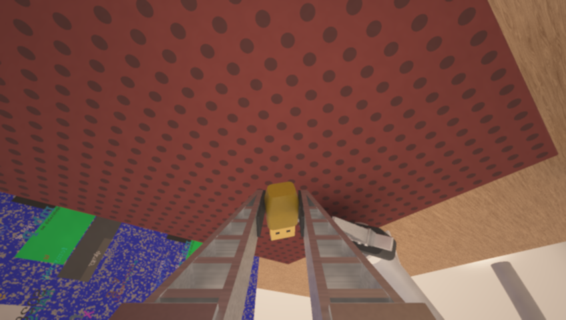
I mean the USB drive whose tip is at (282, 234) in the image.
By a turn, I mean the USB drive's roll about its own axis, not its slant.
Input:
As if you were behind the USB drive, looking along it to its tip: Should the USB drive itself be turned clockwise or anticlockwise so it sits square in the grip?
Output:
clockwise
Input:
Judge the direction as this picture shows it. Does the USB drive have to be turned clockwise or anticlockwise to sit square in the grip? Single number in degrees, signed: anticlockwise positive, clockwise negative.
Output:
-12.8
